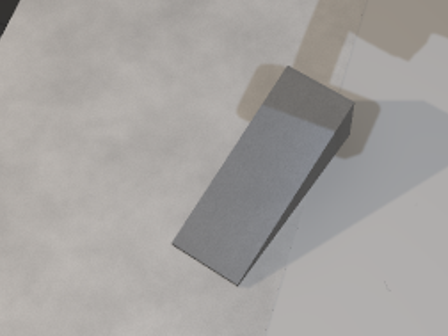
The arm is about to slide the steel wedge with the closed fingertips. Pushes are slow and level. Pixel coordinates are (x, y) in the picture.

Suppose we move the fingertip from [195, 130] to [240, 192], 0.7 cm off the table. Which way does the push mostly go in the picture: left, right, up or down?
down

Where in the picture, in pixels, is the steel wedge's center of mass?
[279, 157]

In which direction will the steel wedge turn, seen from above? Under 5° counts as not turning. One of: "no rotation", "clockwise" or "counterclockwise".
counterclockwise
